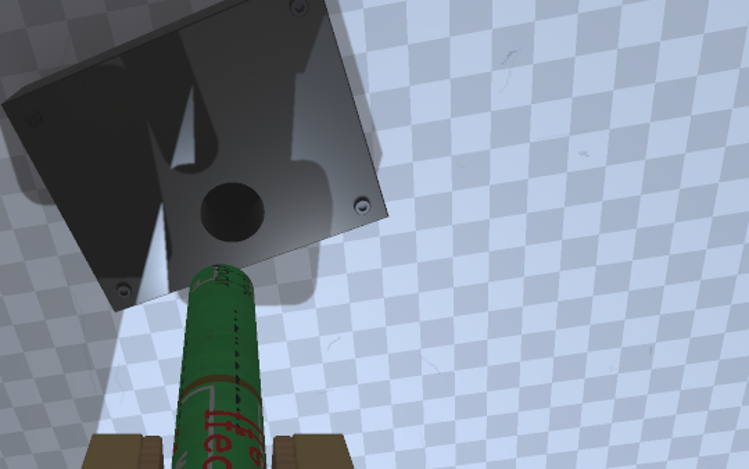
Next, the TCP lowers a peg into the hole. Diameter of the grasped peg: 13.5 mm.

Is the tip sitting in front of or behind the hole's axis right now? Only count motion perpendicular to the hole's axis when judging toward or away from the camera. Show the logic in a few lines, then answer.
Tip at [221, 289], hole at [232, 213]
Gap along the axis ≈ 30.8 mm
Pushed straight in, it lands at [221, 229]
Its miss has a component of 16.5 px away from the viewer
Scale that way ≈ 3.71 px/mm
Offset = 16.5 / 3.71 = 4.4 mm
Final answer: behind

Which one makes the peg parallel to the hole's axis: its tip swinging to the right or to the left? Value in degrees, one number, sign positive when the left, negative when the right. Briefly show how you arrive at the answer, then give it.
Tip at [221, 289]
30 mm back along its center line: [220, 377]
If it were straight, that would be at [221, 376]
The difference has a component of 1.4 px to the left
At about 5.94 px/mm, that's 1.4 / 5.94 = 0.2 mm
Its back end leans asin(0.2 / 30) = 0° that way
Final answer: 0

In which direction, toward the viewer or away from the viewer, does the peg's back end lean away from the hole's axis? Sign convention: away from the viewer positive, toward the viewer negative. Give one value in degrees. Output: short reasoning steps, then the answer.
If it were straight, the peg would be seen about 29° from end-on
It's seen about 30° from end-on
Its back end leans 30 - 29 = 1° away from the viewer, so its tip points toward the viewer
Final answer: 1

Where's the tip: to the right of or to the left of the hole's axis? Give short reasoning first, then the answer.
Tip at [221, 289], hole at [232, 213]
Gap along the axis ≈ 30.8 mm
Pushed straight in, it lands at [221, 229]
Its miss has a component of 11.2 px to the left
Scale that way ≈ 4.02 px/mm
Offset = 11.2 / 4.02 = 2.8 mm
Final answer: left
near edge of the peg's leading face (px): [220, 267]
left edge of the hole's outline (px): [200, 213]
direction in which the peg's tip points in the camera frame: [0.01, -0.48, 0.88]
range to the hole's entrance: 16.3 cm
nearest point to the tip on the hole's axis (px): [234, 270]
